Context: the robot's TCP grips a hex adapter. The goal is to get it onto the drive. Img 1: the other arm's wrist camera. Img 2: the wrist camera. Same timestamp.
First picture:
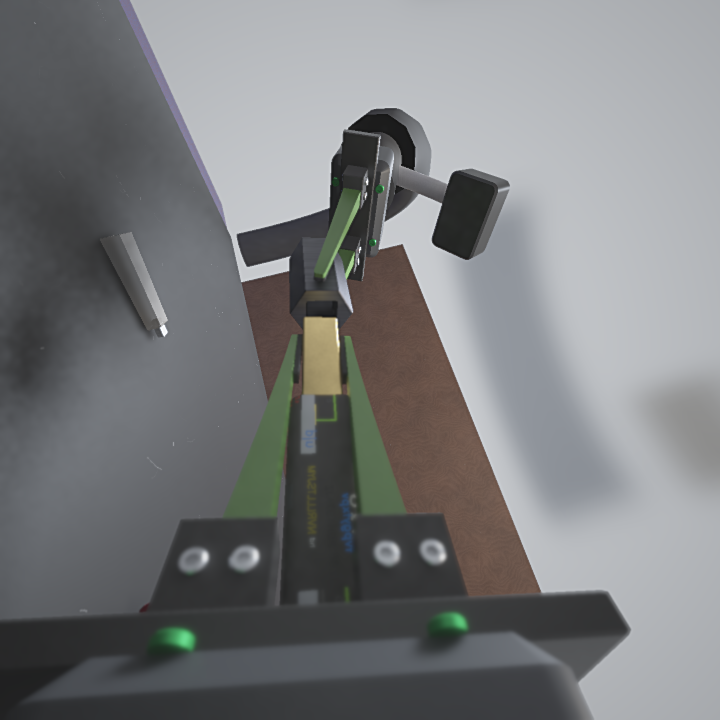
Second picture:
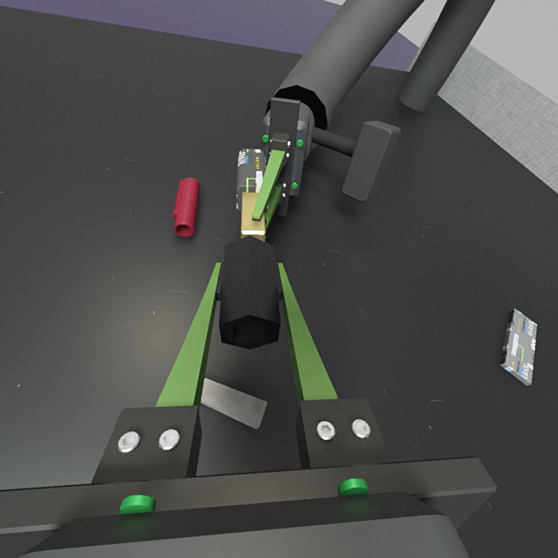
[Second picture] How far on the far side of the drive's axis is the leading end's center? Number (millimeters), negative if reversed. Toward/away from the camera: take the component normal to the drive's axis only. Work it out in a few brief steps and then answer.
The second picture: leading end at [249, 255], drive at [253, 242]
The first picture: leading end at [321, 313], drive at [319, 328]
Let g be the gap along the axis, d the offset away from the second picture's camera, and s the offset to the right in the second picture
s ≈ -1.9 mm
In the second picture it looks 6.6 mm out along the axis: 0.63 g + 0.78 d + 0.01 s = 6.6
In the first picture it looks 1.2 mm across the axis (right is positive): -1.0 d + 0.06 s = 1.2
Solving: g = 12.1 mm, d = -1.3 mm
Answer: -1.3
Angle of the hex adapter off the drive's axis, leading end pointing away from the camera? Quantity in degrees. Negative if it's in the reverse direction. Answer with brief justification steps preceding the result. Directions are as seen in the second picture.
Leading end at [249, 255]
30 mm back along its center line: [249, 304]
If it were straight, that would be at [249, 302]
The difference has a component of 2.0 px away from the camera
At about 1.48 px/mm, that's 2.0 / 1.48 = 1.4 mm
Its back end leans asin(1.4 / 30) = 3° that way, so its leading end points towards the camera
Answer: -3
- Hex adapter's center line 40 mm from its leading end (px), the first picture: [316, 263]
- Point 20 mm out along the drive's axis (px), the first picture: [318, 298]
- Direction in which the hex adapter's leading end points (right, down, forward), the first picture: [0.14, 0.71, -0.69]
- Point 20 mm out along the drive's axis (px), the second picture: [253, 268]
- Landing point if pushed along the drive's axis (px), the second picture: [249, 240]
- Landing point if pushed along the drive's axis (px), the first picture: [322, 332]
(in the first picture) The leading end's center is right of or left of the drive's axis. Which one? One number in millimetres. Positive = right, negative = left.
1.2
